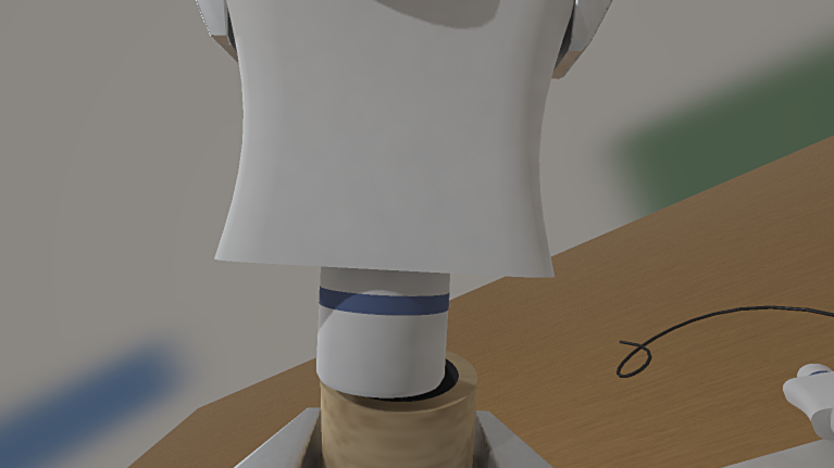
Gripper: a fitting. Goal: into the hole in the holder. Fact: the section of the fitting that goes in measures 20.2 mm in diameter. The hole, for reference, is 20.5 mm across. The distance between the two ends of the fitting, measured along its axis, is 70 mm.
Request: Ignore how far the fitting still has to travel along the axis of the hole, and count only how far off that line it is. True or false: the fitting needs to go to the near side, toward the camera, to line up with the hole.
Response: False
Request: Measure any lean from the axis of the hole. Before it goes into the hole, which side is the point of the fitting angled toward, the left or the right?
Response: It's angled toward the left.
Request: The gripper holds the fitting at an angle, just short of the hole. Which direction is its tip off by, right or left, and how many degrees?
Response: Left, 2 degrees
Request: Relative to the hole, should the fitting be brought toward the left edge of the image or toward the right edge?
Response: It should be brought toward the right edge.
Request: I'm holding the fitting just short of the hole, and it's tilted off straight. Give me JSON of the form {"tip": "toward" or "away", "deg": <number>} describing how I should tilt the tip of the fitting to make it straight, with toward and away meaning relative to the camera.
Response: {"tip": "away", "deg": 8}
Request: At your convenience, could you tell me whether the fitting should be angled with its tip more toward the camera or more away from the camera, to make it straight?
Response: Away
